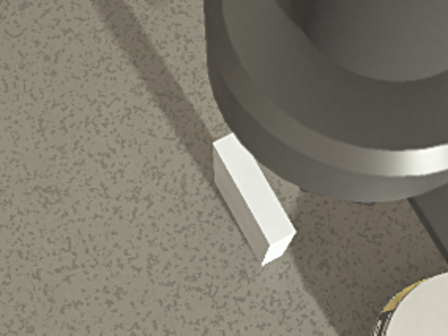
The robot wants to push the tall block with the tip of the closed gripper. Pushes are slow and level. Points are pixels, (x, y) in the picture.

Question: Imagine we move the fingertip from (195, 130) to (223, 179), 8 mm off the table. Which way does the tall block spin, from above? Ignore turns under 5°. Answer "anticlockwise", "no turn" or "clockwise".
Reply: no turn

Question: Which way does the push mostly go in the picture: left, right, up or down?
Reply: down
